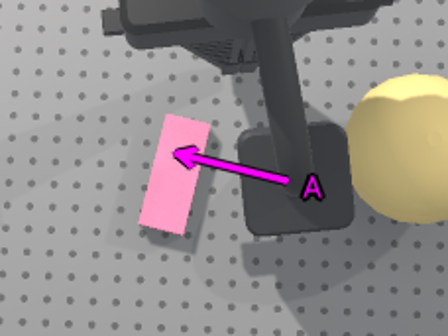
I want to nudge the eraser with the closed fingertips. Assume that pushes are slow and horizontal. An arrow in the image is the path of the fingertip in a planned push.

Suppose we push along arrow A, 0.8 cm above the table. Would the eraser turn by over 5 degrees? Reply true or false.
true
